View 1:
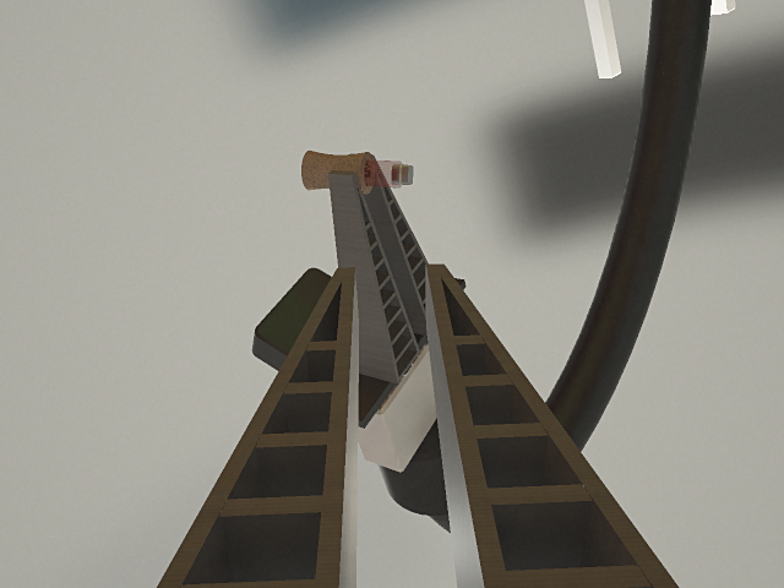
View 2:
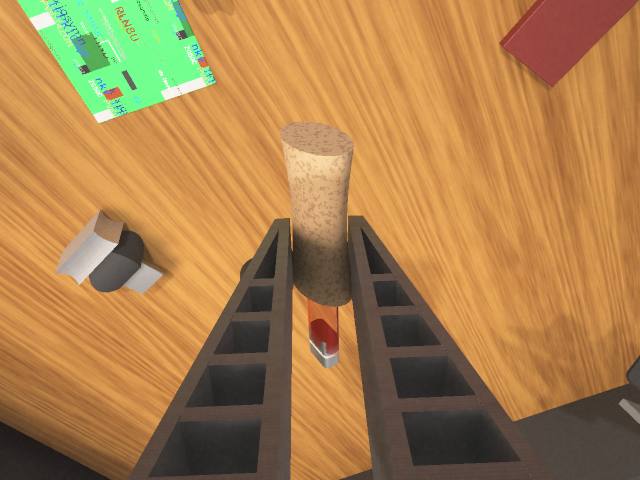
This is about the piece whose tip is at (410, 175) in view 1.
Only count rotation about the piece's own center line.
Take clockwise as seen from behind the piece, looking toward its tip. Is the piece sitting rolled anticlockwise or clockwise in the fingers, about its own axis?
anticlockwise
